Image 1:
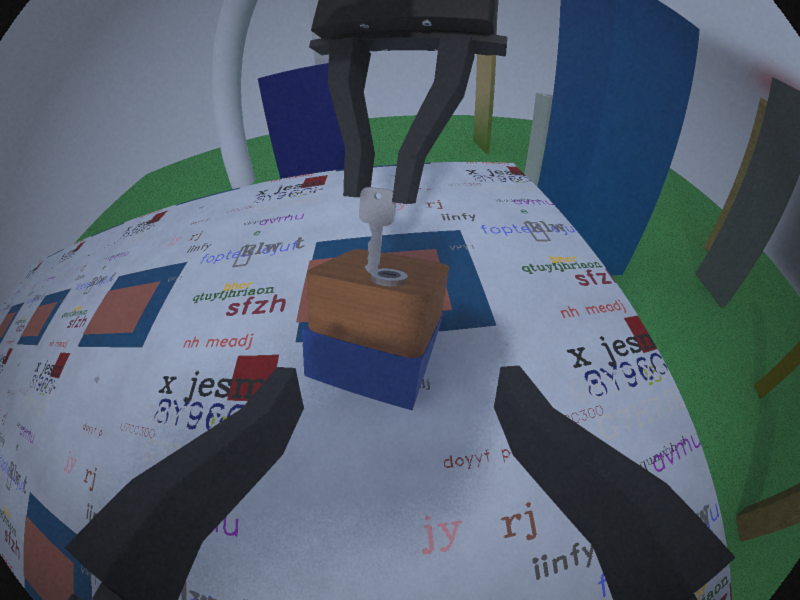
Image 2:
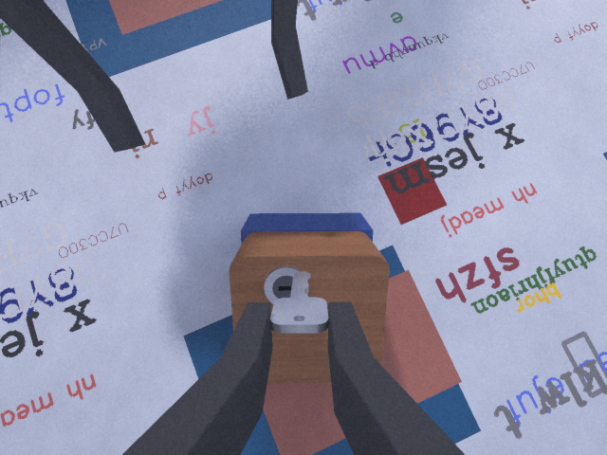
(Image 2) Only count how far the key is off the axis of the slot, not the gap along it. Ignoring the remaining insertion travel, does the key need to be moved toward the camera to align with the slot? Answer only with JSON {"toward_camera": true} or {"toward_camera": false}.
{"toward_camera": false}
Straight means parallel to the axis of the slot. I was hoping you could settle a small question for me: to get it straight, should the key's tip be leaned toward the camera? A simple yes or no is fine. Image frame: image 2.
Yes
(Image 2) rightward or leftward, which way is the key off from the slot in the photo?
rightward
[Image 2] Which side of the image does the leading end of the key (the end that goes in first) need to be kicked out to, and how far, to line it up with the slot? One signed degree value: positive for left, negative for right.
2.3°
